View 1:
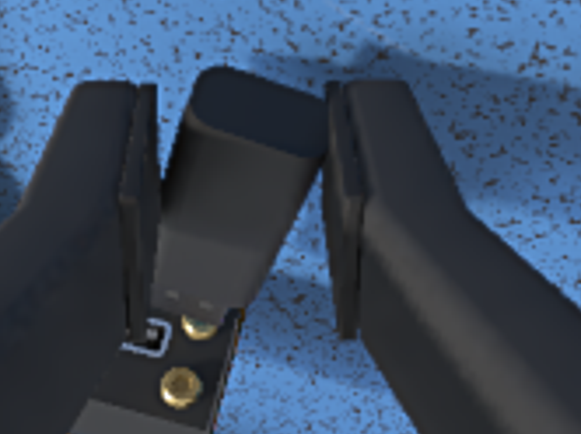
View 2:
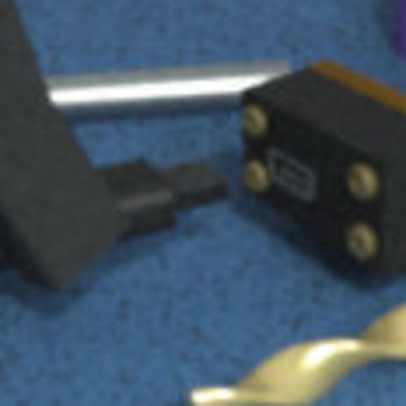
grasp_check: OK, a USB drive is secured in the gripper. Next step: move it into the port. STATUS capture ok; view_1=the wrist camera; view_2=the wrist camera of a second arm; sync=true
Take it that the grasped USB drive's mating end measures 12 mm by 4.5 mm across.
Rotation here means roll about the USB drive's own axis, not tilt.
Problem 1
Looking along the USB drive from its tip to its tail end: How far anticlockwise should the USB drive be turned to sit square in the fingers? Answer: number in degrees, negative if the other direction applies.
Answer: -14.0
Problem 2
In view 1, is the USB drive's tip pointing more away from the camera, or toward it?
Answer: Away
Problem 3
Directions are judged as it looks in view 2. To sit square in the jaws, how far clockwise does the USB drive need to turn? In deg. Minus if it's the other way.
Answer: -14.0
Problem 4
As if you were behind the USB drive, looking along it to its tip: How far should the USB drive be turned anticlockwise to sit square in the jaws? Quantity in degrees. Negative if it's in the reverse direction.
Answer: 14.0
